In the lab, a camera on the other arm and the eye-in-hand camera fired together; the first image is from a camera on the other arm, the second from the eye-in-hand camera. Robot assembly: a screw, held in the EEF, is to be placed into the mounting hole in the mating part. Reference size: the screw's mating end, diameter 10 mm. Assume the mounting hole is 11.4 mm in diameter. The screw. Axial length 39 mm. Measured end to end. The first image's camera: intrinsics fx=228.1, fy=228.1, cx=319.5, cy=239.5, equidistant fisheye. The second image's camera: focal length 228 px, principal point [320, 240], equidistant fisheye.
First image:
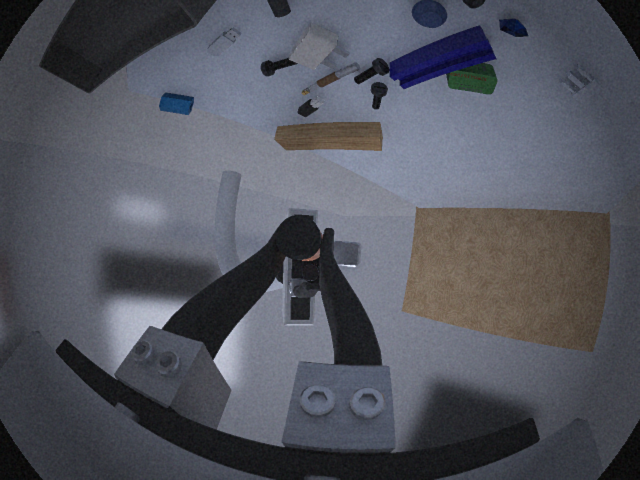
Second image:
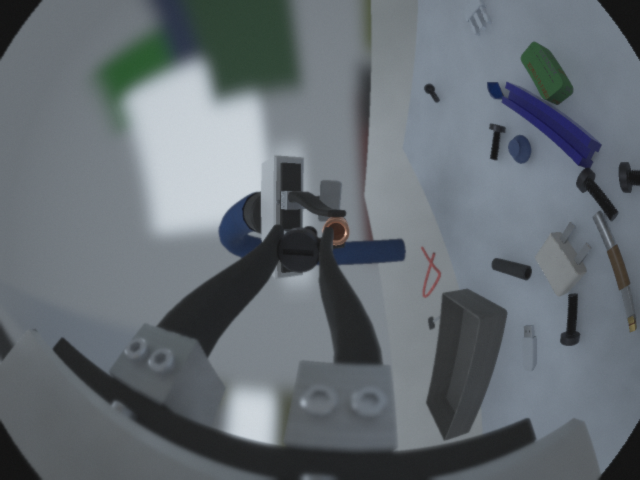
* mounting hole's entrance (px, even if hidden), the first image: [308, 244]
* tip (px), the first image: [310, 272]
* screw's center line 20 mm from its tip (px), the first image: [313, 271]
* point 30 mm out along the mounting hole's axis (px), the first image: [315, 248]
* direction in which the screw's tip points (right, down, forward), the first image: [-0.05, -0.09, -0.99]
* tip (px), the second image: [309, 233]
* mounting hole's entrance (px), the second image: [336, 232]
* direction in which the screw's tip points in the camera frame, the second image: [0.08, -0.22, 0.97]
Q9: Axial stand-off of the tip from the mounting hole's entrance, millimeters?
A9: Can't tell exactly from this far: probably 6 to 21 mm. A closer look would settle it.
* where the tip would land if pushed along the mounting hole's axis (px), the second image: [311, 231]
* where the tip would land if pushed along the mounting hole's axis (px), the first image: [307, 273]
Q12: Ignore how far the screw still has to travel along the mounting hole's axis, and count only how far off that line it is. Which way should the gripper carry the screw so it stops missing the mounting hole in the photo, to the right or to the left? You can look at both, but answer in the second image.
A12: It should carry it to the right.
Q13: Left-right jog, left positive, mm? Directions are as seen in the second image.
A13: -15.2 mm
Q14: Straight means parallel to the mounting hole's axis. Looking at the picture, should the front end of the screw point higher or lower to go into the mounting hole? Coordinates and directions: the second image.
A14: lower
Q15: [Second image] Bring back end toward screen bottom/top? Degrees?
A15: Toward screen top, 3°
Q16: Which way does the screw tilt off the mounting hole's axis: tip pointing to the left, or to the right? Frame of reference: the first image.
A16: right
